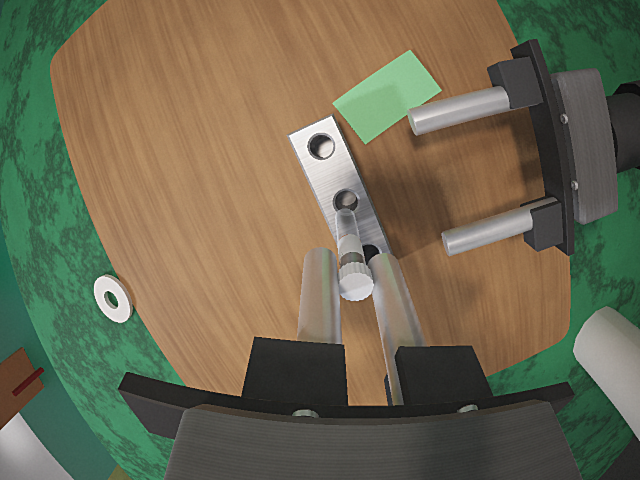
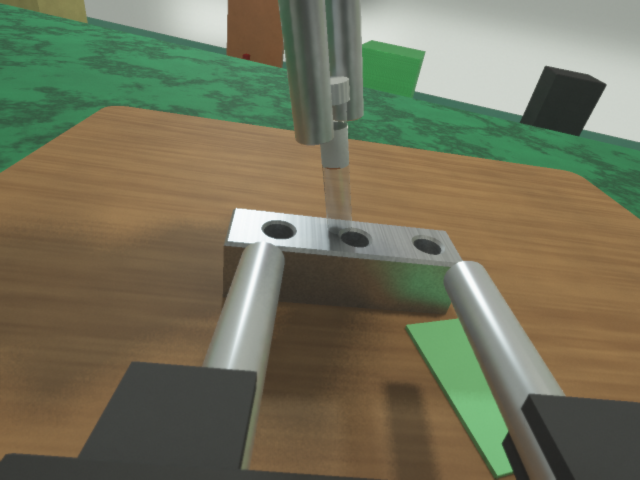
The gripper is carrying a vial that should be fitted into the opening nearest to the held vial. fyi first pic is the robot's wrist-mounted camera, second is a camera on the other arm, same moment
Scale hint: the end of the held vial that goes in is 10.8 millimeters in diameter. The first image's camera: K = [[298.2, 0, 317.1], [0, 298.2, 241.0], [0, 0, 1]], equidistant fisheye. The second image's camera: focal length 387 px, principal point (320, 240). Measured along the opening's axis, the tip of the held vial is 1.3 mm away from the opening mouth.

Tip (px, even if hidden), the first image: (344, 216)
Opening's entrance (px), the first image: (346, 202)
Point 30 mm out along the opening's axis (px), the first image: (346, 213)
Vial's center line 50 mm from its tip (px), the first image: (353, 269)
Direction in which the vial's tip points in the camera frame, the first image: [0.01, -0.50, 0.87]
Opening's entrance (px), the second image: (355, 237)
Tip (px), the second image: (340, 228)
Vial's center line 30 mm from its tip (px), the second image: (335, 164)
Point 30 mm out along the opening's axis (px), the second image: (371, 174)
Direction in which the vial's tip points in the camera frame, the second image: [0.09, 0.83, 0.55]
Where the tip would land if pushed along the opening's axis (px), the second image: (339, 230)
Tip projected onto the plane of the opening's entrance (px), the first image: (344, 216)
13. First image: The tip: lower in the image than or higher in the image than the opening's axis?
Lower
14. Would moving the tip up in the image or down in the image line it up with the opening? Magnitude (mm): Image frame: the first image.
Up, 8 mm
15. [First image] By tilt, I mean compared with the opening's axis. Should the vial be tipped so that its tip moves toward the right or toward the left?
Its tip should move toward the right.
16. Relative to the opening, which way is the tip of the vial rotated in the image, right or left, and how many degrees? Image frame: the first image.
Left, 4.6 degrees
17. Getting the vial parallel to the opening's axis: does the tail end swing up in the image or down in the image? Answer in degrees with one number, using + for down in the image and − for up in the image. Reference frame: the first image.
-13.0
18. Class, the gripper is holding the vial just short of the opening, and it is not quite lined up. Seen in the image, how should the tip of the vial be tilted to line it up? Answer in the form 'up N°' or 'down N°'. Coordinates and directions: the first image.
down 13.0°
